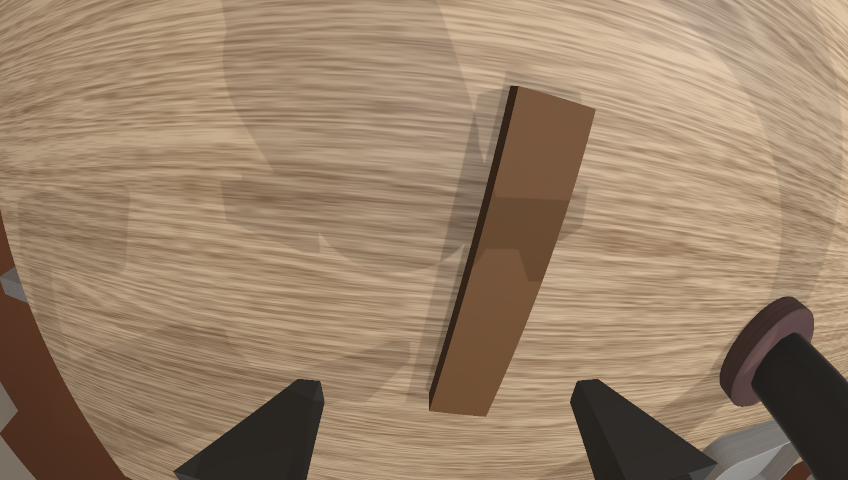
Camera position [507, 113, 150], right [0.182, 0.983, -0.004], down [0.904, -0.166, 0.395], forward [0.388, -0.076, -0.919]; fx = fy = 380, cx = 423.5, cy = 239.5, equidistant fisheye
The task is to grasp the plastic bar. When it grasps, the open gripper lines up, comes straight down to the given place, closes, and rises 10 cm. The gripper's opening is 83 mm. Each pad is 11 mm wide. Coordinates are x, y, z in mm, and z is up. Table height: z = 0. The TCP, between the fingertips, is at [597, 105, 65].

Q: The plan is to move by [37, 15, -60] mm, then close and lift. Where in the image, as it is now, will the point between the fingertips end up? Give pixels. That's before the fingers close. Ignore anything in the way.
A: [484, 355]

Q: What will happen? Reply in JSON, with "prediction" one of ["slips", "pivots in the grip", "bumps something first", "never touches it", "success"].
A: {"prediction": "success"}

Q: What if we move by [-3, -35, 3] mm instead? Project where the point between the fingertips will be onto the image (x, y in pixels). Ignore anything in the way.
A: [343, 408]

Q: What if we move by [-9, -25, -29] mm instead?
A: [376, 331]
